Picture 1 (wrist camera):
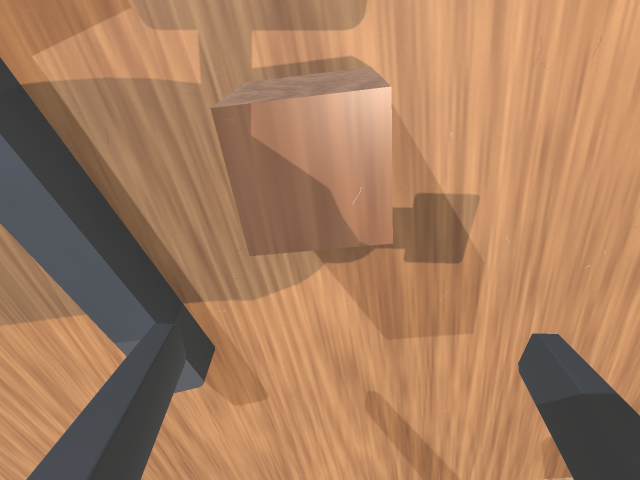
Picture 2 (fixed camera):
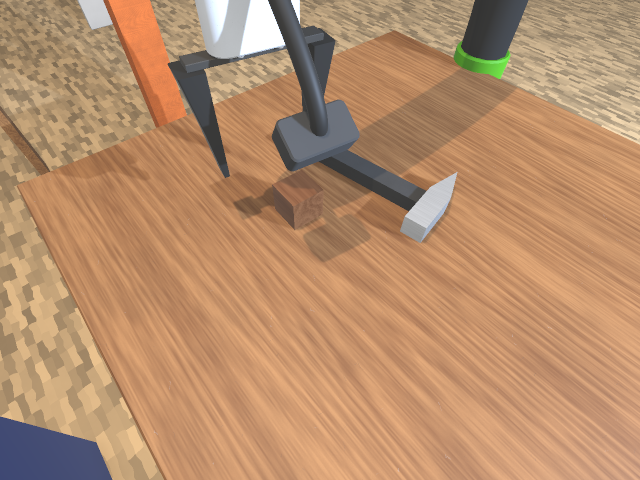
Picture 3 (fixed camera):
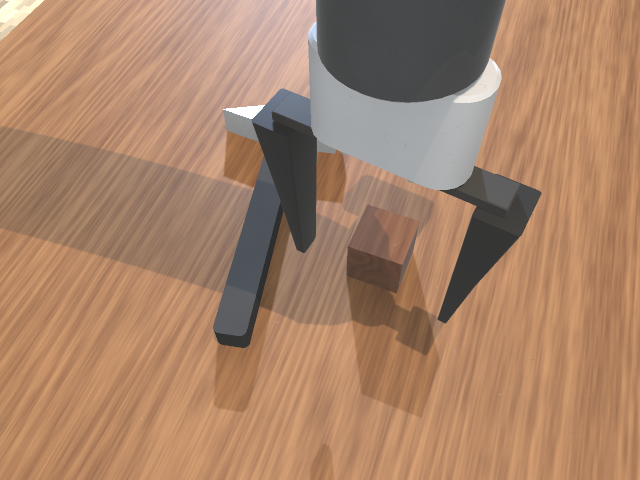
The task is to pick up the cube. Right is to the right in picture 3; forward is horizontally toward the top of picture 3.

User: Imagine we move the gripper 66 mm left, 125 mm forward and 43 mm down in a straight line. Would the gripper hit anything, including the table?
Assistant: Yes
